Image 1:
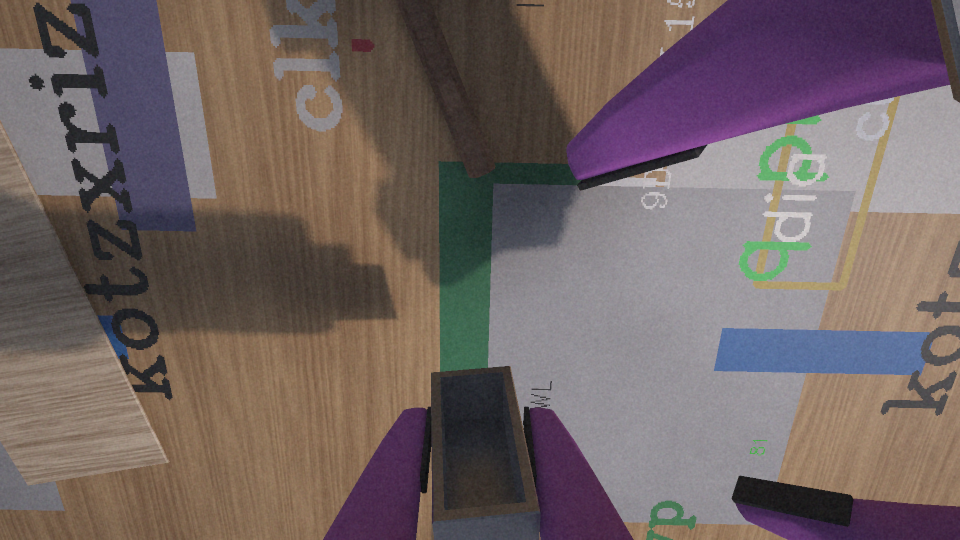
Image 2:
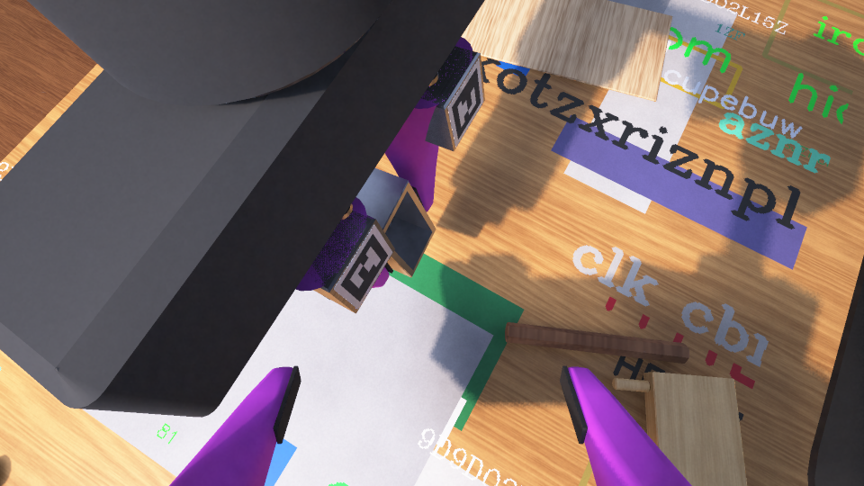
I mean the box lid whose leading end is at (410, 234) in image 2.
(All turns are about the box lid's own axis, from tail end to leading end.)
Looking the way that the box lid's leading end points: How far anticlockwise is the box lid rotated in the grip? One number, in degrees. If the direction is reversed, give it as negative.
-5

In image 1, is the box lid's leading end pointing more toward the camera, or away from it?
toward

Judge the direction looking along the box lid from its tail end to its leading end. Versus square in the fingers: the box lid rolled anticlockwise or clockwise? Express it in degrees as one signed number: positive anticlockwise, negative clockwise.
-5
